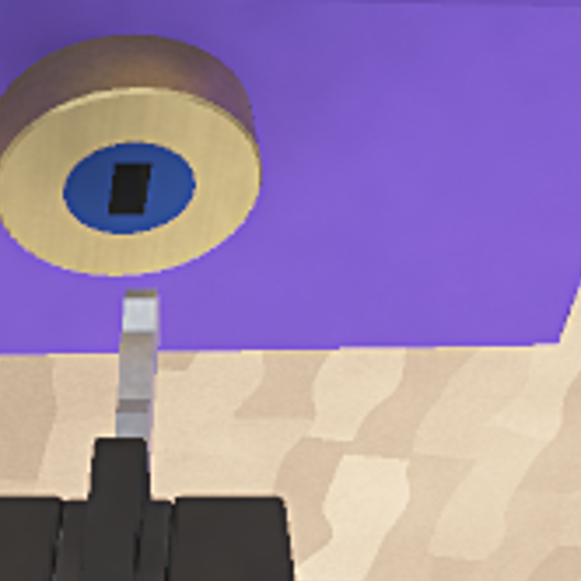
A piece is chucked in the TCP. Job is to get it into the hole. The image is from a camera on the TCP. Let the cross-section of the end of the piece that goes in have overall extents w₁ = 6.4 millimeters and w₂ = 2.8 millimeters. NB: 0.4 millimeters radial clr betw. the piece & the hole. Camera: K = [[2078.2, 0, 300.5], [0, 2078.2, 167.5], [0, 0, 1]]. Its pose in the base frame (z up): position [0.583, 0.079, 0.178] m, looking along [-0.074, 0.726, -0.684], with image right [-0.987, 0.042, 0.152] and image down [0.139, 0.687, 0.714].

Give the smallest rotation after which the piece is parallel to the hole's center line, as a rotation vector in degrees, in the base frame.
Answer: [-2, -9, 0]
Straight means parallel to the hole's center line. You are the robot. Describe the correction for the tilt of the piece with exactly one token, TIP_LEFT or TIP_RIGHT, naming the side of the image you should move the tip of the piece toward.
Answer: TIP_LEFT
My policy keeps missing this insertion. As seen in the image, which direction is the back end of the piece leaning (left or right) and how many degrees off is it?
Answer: Left, 9 degrees
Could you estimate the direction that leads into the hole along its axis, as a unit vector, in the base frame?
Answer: [0.00, 0.00, -1.00]
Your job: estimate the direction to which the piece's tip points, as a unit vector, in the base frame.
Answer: [-0.15, 0.04, -0.99]
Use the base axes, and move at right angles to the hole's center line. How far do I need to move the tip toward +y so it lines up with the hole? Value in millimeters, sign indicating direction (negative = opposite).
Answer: -1.1
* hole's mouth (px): (129, 189)
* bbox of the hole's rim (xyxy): [107, 162, 152, 215]
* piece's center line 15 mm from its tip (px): (133, 428)
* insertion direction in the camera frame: [-0.15, -0.71, 0.68]
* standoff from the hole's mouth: 12.3 mm
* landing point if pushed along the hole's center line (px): (129, 196)
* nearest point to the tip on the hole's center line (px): (142, 288)
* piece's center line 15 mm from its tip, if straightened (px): (160, 430)
